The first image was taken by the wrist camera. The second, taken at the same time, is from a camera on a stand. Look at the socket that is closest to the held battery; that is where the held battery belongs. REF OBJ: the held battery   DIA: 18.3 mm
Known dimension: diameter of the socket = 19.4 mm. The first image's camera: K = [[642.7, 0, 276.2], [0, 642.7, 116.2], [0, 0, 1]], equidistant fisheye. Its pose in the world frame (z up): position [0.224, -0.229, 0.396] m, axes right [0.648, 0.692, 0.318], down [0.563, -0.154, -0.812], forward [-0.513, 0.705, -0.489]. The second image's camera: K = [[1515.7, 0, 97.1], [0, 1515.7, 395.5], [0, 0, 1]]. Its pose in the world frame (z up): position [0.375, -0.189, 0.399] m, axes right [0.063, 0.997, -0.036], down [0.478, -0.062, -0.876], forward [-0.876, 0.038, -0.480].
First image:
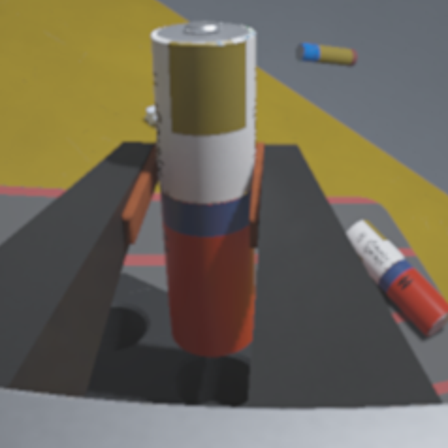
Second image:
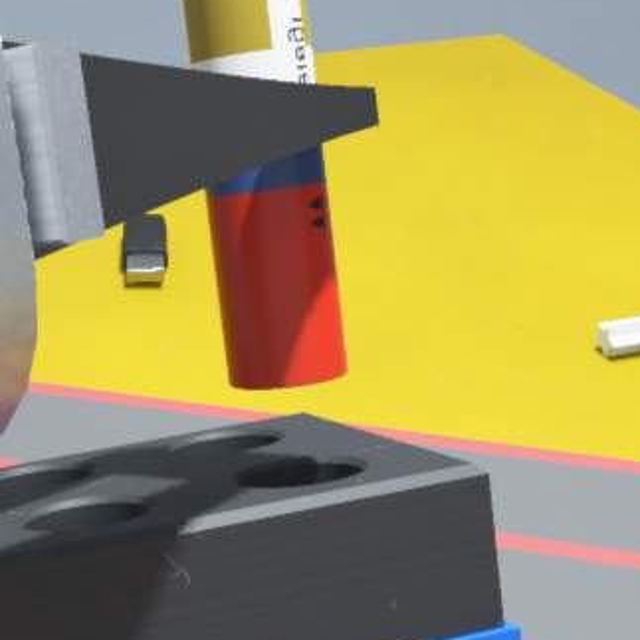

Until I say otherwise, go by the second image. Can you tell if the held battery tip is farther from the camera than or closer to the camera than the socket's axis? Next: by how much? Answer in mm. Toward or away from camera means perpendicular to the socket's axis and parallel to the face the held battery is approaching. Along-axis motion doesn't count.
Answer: farther, 0.1 mm
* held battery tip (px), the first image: [213, 330]
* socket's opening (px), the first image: [216, 378]
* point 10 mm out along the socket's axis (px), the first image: [214, 346]
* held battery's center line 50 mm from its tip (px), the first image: [204, 112]
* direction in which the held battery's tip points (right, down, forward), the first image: [-0.01, 0.94, 0.33]
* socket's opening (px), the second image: [299, 471]
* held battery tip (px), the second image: [288, 379]
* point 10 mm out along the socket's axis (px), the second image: [291, 407]
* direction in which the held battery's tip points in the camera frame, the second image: [0.14, 0.98, 0.14]
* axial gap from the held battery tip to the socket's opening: 14.4 mm
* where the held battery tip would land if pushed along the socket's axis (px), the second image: [299, 471]
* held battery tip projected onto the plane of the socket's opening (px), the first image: [216, 378]
